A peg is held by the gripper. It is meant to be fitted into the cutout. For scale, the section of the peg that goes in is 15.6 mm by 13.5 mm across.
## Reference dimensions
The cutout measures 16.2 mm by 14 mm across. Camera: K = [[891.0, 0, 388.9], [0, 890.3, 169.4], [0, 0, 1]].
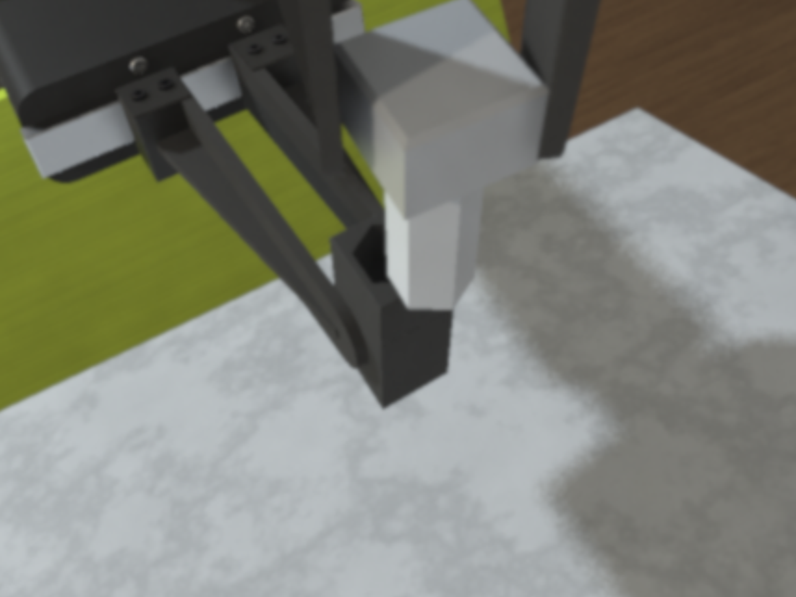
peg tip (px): [431, 276]
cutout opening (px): [392, 252]
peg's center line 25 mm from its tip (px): [434, 192]
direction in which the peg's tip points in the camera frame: [0.02, 0.63, 0.78]
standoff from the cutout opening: 9.1 mm
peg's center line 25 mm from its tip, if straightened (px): [435, 191]
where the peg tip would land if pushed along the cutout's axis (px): [429, 302]
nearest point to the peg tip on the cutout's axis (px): [392, 225]

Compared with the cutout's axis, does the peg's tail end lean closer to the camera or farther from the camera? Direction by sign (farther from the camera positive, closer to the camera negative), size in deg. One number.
-1

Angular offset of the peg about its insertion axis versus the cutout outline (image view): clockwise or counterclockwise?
clockwise

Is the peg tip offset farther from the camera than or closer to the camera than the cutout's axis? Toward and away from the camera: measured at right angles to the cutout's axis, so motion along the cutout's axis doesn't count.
closer

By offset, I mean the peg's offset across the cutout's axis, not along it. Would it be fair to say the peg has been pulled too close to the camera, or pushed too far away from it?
pulled

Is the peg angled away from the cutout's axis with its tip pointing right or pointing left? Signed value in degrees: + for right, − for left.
1

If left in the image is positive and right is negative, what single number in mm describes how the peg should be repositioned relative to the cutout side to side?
+7.4 mm
